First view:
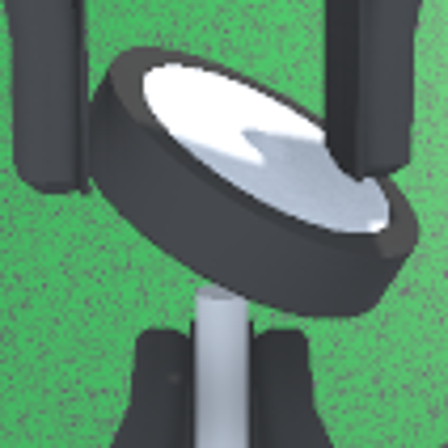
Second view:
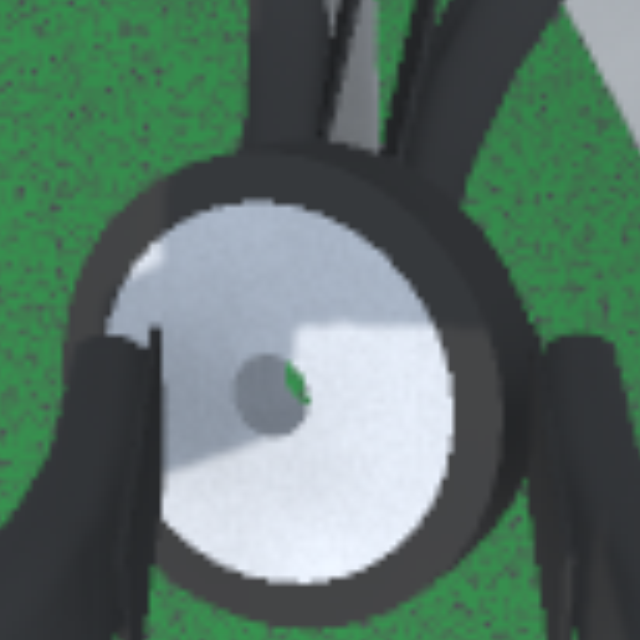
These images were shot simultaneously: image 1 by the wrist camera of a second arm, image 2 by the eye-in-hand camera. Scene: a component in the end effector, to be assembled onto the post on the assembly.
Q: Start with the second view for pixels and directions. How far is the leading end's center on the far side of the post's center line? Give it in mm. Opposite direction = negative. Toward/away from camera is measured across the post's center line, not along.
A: -1.3
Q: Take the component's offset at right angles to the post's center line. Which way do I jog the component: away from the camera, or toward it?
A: away
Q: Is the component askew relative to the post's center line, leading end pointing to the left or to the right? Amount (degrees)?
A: right, 26°
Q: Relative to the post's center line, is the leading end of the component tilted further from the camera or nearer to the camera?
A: further
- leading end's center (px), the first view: [229, 210]
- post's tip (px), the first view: [221, 291]
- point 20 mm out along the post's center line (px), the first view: [221, 143]
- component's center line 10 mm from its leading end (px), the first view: [267, 148]
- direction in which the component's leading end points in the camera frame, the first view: [-0.48, 0.83, 0.29]
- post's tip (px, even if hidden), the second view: [328, 323]
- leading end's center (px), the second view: [320, 372]
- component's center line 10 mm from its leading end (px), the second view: [272, 395]
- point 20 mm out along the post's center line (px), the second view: [327, 432]
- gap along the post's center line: 11.4 mm
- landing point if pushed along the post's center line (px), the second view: [321, 312]
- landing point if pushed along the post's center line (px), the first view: [229, 294]
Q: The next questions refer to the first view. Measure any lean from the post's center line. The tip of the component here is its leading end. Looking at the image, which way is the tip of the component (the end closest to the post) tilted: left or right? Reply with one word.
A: left
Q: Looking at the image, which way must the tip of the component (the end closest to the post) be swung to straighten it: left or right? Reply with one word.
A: right
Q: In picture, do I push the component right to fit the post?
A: No
